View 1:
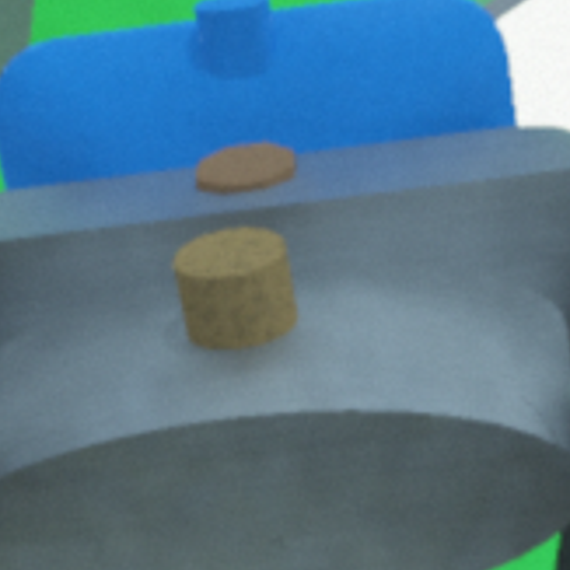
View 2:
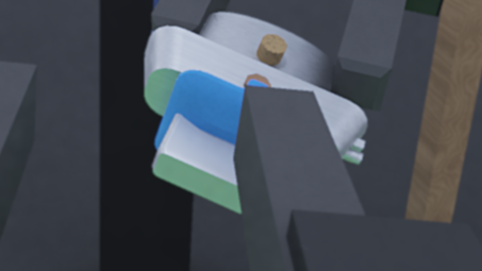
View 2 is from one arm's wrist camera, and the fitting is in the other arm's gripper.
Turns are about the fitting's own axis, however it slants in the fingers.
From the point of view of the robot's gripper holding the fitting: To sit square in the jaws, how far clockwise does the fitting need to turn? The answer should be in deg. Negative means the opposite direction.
14
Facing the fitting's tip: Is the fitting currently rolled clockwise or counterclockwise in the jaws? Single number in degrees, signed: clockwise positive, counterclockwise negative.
14
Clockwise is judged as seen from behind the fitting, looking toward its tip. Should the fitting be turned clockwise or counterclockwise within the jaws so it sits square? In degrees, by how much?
Clockwise, 14 deg
